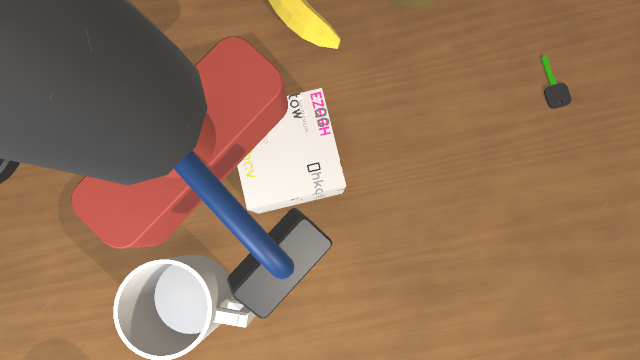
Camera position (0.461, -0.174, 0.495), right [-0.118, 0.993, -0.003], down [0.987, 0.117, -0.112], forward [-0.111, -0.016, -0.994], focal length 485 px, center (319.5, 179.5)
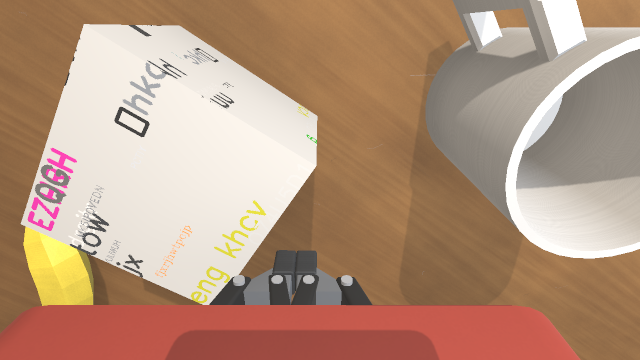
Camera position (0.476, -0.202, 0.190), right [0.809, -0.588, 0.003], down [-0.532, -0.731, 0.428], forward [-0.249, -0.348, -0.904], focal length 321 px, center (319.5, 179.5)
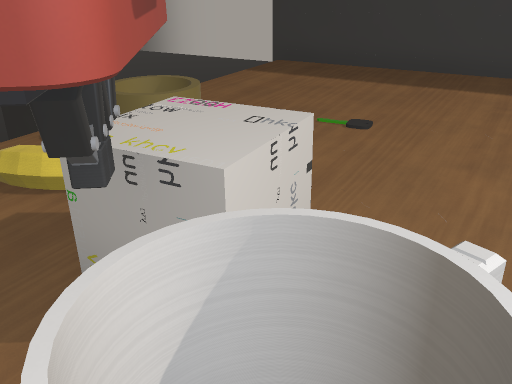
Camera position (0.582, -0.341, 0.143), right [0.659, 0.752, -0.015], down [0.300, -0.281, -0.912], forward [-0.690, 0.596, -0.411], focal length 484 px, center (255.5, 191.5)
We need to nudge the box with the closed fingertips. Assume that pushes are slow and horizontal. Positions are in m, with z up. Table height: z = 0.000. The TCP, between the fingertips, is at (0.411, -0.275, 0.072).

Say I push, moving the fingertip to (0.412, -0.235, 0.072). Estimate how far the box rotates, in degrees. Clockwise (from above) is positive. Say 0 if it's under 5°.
-15
